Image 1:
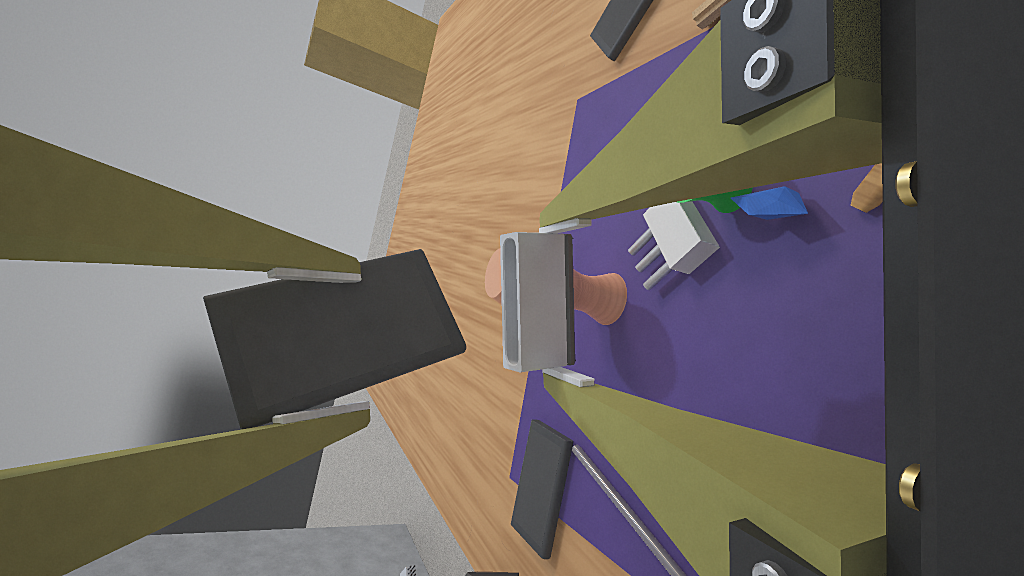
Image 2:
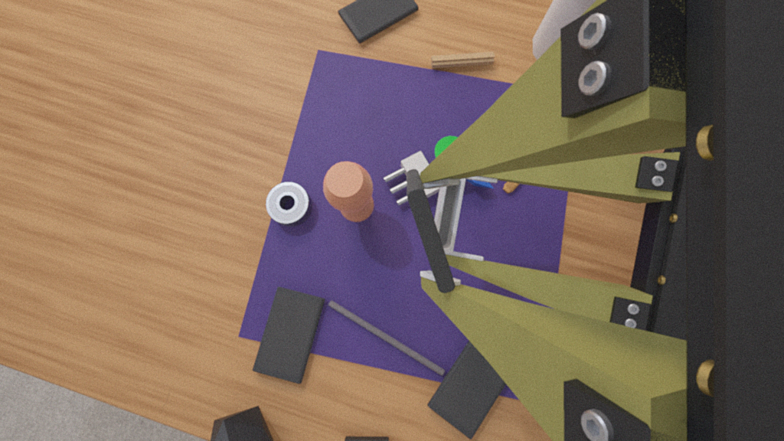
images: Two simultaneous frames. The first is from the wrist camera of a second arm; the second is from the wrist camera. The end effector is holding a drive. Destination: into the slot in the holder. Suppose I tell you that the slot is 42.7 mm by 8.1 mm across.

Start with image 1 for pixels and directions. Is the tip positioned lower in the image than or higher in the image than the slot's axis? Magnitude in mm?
higher, 2 mm

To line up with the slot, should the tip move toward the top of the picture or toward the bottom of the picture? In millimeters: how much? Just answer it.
down, 2 mm

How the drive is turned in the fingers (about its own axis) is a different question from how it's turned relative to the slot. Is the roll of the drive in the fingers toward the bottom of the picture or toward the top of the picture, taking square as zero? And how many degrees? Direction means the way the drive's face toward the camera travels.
up, 18°

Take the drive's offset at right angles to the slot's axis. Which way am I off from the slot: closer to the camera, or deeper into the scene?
Deeper into the scene.

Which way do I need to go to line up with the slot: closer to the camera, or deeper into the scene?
Closer to the camera.

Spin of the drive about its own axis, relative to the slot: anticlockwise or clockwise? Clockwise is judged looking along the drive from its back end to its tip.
anticlockwise

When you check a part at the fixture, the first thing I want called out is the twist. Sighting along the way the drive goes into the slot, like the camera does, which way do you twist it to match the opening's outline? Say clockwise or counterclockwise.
clockwise

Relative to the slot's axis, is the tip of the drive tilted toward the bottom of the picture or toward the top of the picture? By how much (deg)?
up, 12°
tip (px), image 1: (441, 299)
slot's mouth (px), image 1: (510, 301)
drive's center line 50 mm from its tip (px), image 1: (291, 342)
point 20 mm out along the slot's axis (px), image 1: (456, 304)
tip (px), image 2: (423, 205)
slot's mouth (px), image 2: (449, 212)
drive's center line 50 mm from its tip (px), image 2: (428, 229)
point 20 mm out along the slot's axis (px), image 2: (454, 212)
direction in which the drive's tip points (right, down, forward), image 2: [0.04, -0.24, 0.97]
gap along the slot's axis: 18 mm
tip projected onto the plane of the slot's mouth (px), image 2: (421, 205)
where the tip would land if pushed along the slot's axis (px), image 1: (486, 297)
